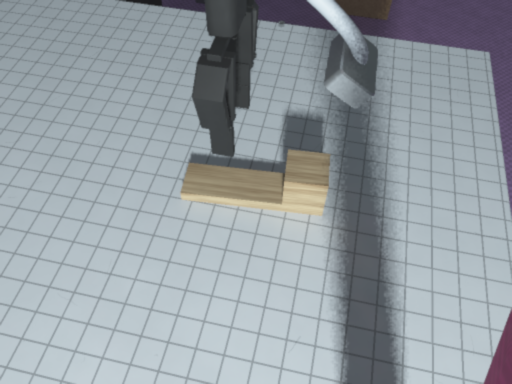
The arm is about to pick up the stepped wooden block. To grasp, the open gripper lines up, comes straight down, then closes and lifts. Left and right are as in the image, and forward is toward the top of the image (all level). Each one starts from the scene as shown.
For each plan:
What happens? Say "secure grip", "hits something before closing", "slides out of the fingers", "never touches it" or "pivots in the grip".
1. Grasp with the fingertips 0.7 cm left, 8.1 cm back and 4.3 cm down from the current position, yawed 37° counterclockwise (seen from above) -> never touches it
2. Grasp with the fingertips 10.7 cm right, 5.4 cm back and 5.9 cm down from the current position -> secure grip
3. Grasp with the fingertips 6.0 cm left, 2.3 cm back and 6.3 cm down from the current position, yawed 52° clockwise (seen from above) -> hits something before closing
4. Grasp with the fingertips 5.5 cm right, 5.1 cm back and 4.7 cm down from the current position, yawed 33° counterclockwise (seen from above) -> slides out of the fingers
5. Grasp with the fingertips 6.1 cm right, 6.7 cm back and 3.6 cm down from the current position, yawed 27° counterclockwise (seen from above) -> hits something before closing
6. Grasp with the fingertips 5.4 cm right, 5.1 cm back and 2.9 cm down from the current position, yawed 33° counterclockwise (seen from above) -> slides out of the fingers
